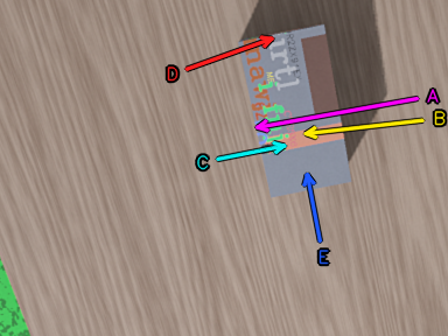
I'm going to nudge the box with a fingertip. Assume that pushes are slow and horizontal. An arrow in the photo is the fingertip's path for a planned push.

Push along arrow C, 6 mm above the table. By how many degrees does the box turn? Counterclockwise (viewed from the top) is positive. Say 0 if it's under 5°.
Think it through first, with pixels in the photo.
The push goes from (217, 159) to (284, 145).
In the photo, it goes mostly right.
The center of mass is at (295, 110).
The push's line passes below the center of mass.
Pushing right, below the center of mass, turns it counterclockwise.
Answer: 24
